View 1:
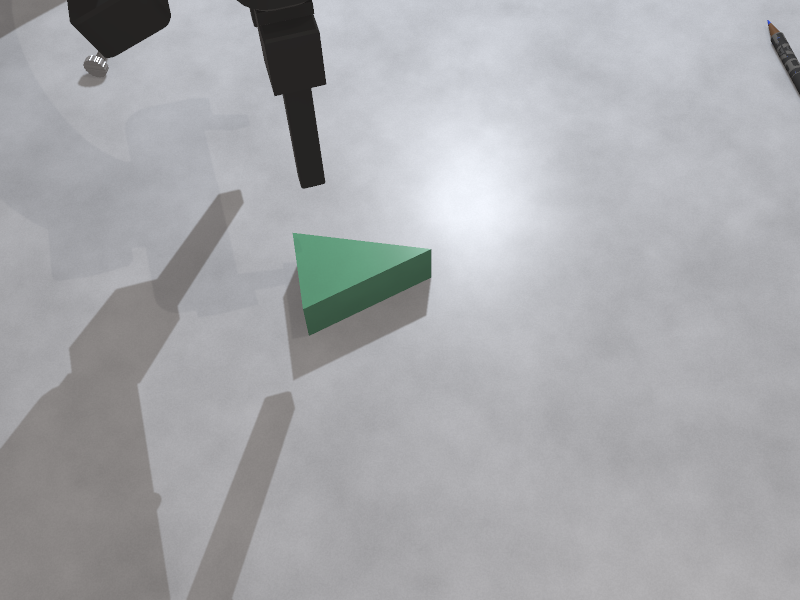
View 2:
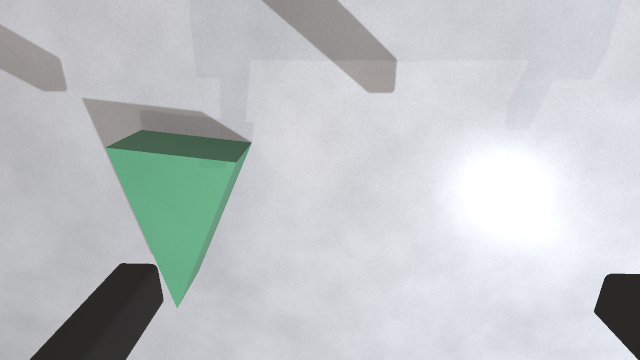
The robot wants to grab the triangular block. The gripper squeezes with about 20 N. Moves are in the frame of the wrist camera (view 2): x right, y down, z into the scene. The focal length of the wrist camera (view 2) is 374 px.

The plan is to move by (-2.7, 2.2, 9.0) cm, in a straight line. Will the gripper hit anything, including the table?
Yes
